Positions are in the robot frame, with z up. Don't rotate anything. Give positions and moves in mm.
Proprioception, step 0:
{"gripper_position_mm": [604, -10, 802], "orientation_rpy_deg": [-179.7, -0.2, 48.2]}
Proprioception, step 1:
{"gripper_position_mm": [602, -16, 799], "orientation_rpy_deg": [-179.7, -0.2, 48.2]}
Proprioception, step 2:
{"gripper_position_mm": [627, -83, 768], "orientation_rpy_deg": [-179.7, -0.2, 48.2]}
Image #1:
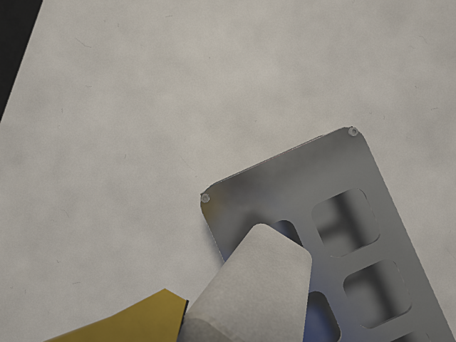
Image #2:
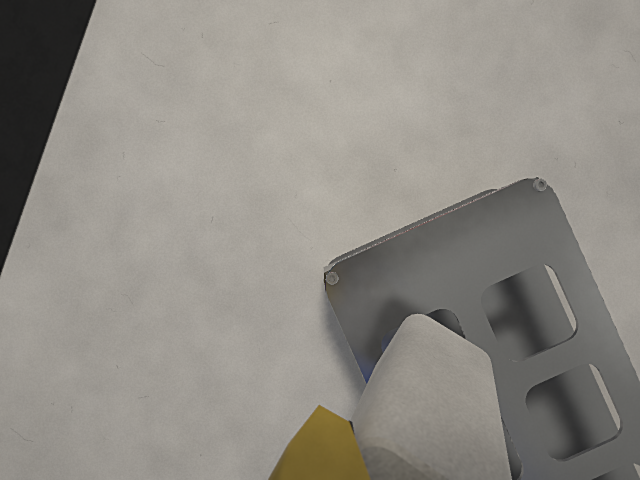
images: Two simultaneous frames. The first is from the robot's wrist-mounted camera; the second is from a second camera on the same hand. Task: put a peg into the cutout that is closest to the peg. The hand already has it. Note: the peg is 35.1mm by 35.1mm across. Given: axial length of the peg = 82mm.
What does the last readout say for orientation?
[-179.7, -0.2, 48.2]

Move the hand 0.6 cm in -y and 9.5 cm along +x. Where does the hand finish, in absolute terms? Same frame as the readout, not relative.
[722, -89, 768]

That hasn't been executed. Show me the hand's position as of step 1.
[602, -16, 799]
